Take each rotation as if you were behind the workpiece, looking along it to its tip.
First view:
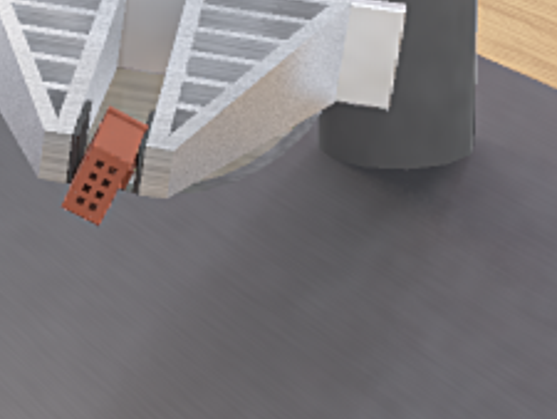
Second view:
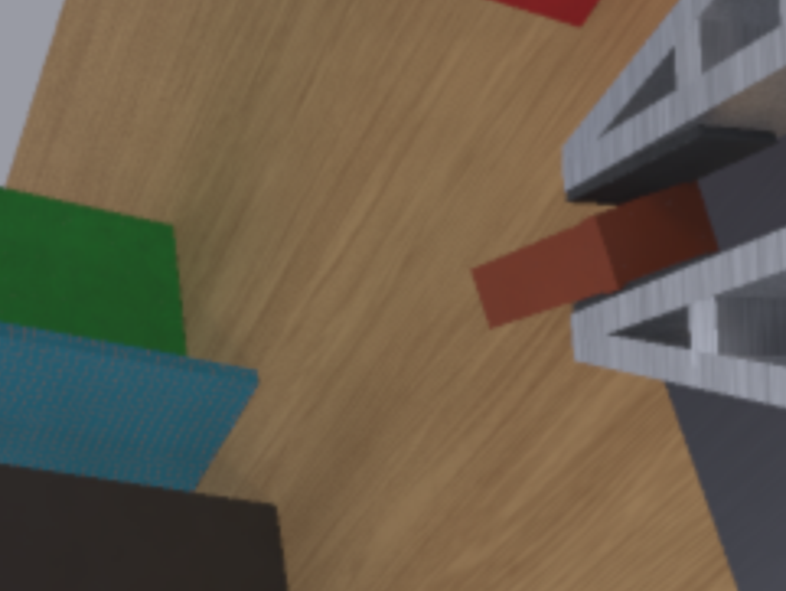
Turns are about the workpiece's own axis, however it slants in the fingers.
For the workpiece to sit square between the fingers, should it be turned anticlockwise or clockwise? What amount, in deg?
clockwise, 19.2°
